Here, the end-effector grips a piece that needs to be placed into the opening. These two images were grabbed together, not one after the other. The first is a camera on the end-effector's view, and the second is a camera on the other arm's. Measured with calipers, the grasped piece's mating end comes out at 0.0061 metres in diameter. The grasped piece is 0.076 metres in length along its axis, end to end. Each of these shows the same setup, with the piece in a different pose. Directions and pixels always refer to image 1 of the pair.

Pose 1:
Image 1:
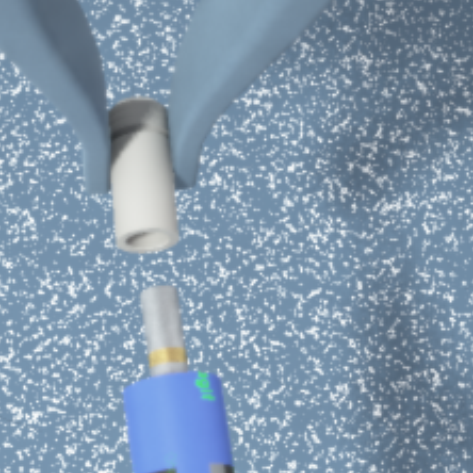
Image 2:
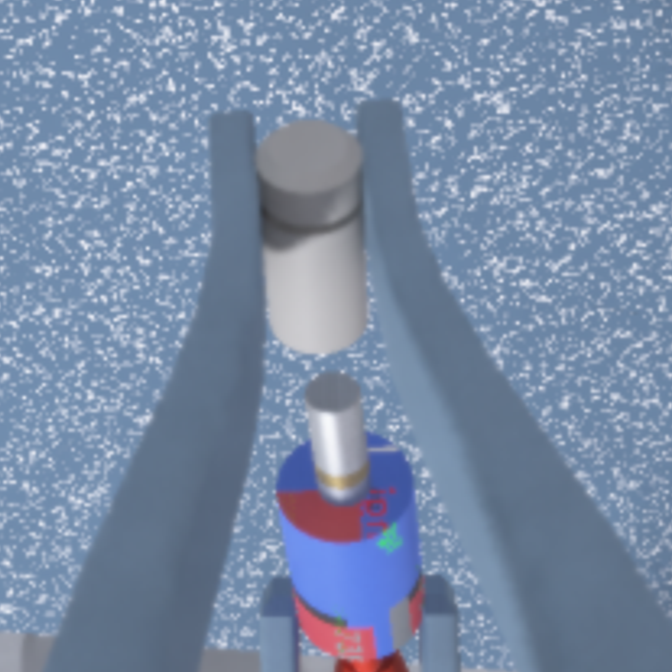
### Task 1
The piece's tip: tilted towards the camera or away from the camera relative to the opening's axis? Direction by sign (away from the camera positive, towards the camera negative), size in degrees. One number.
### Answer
-0.3
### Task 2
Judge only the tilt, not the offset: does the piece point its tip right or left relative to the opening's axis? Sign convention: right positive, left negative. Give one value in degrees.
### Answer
-2.8
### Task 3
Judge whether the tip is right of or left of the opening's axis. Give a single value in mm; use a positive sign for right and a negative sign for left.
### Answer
1
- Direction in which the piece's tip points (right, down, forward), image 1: [-0.13, -0.97, 0.21]
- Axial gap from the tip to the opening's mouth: 10 mm

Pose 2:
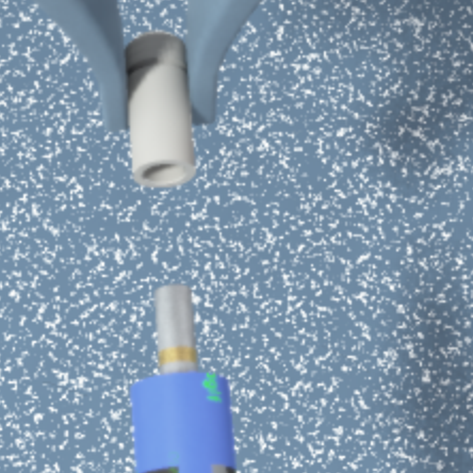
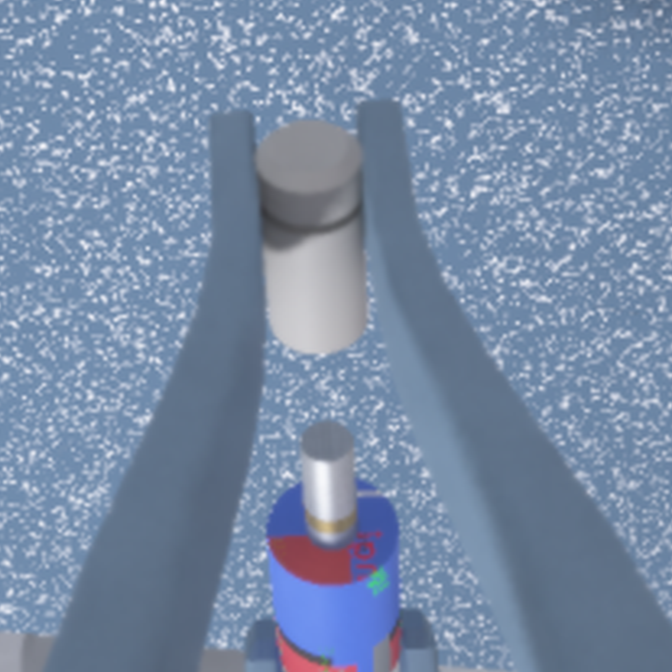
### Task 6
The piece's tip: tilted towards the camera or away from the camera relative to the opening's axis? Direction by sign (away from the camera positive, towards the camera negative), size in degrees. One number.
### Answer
0.0
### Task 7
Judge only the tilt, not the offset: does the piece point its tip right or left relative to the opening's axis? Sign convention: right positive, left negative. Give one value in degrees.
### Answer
0.0
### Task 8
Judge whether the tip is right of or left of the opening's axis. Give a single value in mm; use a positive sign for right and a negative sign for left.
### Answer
0
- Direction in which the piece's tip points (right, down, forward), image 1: [-0.06, -0.97, 0.22]
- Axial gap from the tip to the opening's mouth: 20 mm

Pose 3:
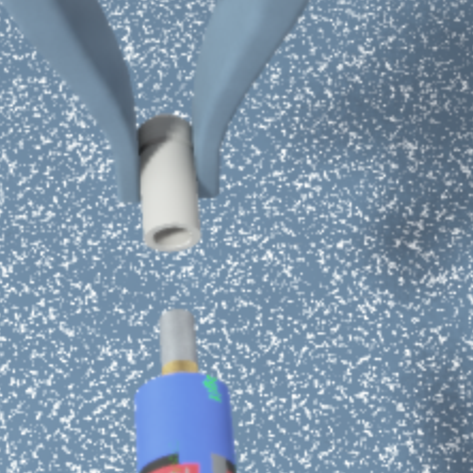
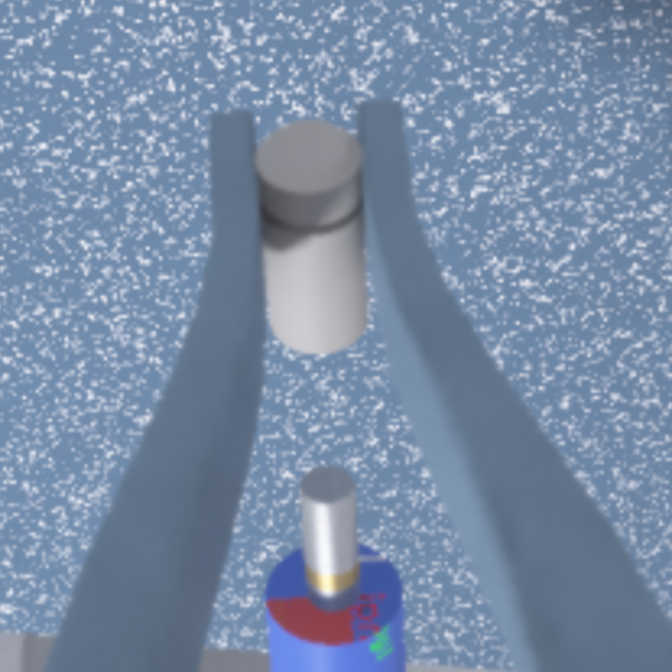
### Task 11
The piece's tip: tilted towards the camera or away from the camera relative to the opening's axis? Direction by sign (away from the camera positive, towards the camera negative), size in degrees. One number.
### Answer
9.8
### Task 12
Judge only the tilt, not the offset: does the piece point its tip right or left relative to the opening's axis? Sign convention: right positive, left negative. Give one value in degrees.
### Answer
0.1
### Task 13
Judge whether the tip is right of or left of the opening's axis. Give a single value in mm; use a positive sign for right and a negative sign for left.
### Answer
0
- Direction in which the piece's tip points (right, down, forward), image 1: [-0.04, -0.87, 0.49]
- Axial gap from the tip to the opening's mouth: 19 mm
